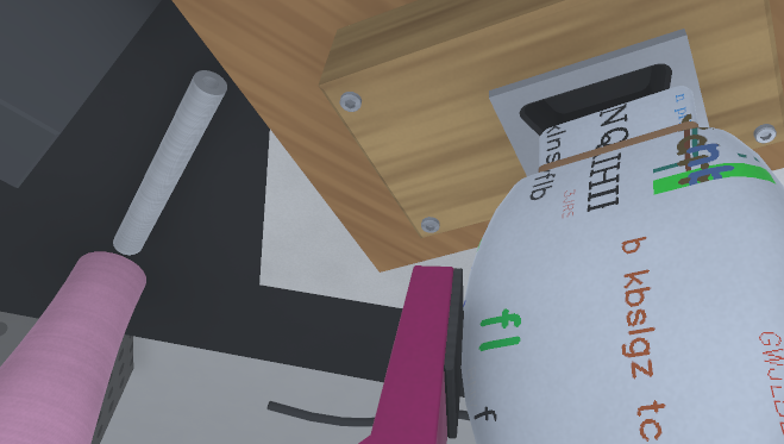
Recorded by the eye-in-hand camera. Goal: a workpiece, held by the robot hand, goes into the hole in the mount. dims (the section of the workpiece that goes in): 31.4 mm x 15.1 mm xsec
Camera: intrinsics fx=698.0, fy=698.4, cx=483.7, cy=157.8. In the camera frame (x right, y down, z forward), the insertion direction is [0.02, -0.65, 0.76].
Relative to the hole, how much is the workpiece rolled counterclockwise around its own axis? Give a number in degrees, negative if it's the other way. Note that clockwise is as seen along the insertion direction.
+9
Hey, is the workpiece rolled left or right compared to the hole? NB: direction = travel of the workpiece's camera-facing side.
left
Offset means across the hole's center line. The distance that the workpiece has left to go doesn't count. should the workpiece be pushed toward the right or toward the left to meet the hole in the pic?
toward the left
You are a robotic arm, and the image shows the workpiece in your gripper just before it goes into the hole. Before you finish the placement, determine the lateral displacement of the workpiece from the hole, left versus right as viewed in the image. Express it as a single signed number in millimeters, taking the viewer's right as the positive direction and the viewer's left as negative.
+4.0 mm
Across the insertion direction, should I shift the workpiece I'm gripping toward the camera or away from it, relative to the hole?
I should shift it away from the camera.
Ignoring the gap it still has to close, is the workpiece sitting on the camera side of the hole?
Yes
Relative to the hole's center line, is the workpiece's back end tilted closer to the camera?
no
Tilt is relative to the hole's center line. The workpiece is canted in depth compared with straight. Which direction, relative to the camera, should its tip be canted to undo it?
Away from the camera
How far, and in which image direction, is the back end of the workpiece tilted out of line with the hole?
6° to the left
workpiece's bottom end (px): [624, 129]
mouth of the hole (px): [601, 114]
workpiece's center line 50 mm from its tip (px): [641, 373]
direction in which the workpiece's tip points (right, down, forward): [0.07, -0.79, 0.61]
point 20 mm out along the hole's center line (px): [612, 175]
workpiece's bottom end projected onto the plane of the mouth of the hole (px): [615, 91]
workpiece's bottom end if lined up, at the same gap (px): [608, 152]
